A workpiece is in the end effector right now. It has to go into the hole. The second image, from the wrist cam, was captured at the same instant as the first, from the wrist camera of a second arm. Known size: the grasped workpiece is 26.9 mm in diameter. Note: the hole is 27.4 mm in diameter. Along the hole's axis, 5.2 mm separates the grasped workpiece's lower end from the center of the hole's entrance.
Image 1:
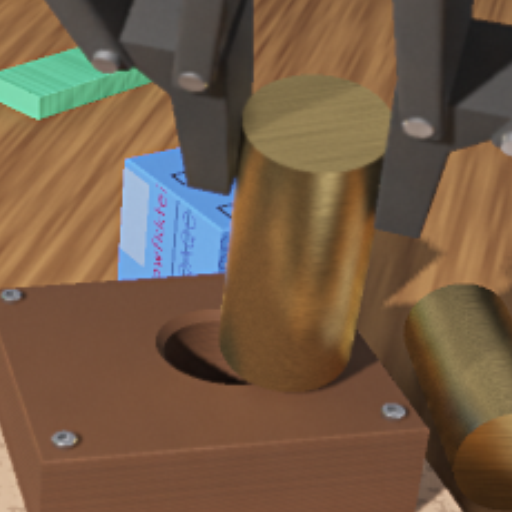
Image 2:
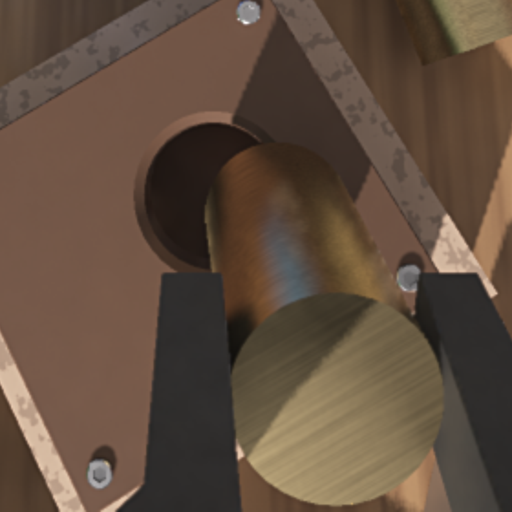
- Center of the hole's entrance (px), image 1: [229, 345]
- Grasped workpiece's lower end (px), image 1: [284, 342]
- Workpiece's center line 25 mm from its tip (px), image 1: [297, 257]
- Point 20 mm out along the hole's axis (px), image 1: [237, 262]
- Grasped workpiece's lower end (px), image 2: [277, 214]
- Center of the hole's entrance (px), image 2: [214, 194]
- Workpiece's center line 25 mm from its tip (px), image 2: [296, 274]
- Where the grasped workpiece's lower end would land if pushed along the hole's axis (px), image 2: [276, 211]
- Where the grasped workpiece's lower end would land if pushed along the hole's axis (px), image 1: [282, 363]
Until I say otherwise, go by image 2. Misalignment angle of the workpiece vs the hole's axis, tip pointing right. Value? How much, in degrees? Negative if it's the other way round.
-3
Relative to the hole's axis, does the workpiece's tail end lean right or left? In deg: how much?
3° right
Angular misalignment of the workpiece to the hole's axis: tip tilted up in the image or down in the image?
Up
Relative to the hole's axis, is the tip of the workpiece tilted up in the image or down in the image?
Up
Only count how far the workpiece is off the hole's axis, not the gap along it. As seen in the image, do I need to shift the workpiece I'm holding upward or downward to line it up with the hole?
upward
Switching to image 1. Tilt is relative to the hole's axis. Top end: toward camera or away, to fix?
away
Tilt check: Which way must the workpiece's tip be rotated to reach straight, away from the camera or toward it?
The tip must be rotated 17° toward the camera.
